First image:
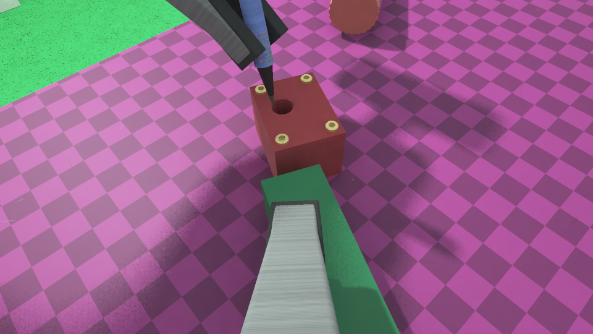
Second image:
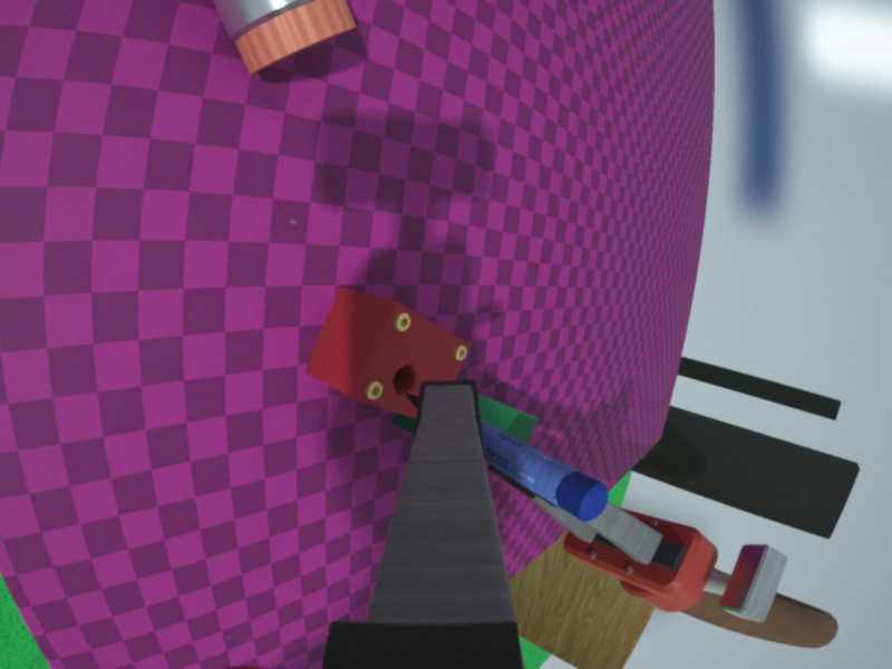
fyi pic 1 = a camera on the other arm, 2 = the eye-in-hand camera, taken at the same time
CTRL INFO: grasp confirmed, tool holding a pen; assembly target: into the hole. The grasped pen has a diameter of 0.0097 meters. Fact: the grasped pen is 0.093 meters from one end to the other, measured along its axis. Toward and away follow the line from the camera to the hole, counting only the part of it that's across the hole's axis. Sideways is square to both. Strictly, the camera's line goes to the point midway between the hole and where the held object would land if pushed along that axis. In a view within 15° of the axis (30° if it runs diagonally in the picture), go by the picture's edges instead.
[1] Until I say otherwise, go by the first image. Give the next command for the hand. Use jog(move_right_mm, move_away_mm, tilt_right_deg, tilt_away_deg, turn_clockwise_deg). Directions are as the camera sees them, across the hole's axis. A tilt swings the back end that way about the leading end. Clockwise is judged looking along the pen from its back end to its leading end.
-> jog(4.7, 1.2, 7, -16, 0)
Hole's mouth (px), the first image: (282, 105)
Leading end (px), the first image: (273, 104)
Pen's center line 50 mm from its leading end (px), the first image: (251, 6)
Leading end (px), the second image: (405, 394)
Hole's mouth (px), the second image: (406, 380)
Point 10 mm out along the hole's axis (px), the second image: (424, 388)
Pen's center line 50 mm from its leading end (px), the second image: (484, 441)
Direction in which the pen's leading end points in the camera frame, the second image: [-0.53, -0.17, 0.83]
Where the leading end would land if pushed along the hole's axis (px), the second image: (401, 392)
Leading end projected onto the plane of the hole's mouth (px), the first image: (273, 107)
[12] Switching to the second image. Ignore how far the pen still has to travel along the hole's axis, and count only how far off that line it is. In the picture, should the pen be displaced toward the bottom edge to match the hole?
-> No
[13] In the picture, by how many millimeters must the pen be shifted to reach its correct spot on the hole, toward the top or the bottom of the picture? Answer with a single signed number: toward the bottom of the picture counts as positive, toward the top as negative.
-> -4.8 mm
